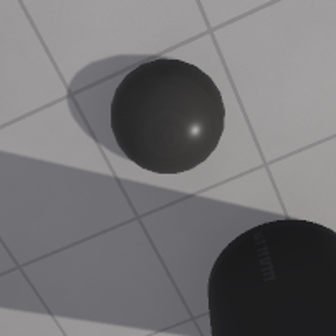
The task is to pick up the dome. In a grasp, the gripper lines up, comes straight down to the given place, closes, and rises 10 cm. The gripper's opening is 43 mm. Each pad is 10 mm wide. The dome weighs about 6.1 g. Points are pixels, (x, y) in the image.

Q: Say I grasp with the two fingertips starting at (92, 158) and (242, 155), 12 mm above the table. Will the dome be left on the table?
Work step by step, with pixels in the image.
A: Way in: clear.
The fingers overlap it by 5 mm from their tips.
They meet a corner or a slope.
That's too steep for friction to hold.
Answer: Yes
